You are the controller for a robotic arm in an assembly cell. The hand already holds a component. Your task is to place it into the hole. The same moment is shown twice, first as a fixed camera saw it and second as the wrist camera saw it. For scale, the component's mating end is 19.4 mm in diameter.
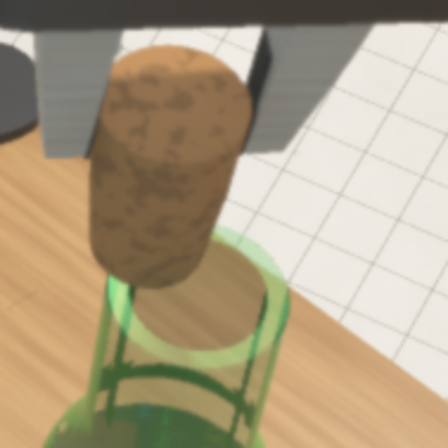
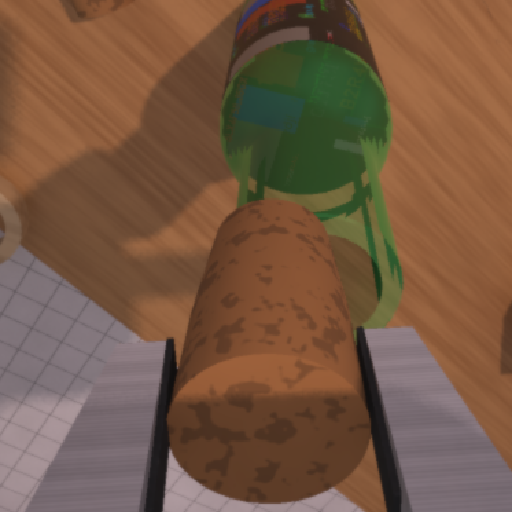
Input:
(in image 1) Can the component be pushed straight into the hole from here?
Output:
No. Move the component 0.84 cm to the right and 0.60 cm toward the viewer. Then guide it straight in.
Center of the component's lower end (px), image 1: [146, 242]
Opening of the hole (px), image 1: [197, 293]
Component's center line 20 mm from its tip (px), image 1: [163, 157]
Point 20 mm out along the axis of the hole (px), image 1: [216, 211]
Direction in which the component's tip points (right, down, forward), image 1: [0.05, 0.59, 0.80]
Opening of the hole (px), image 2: [315, 289]
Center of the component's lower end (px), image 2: [272, 248]
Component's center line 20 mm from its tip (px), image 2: [270, 348]
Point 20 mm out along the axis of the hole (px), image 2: [322, 392]
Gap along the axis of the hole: 0.14 cm
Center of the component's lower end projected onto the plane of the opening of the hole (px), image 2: [272, 243]
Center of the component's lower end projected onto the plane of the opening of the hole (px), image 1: [145, 248]
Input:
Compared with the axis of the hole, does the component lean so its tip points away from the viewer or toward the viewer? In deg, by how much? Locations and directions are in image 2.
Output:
0 degrees
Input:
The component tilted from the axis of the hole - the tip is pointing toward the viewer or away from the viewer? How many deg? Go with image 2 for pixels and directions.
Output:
0 degrees
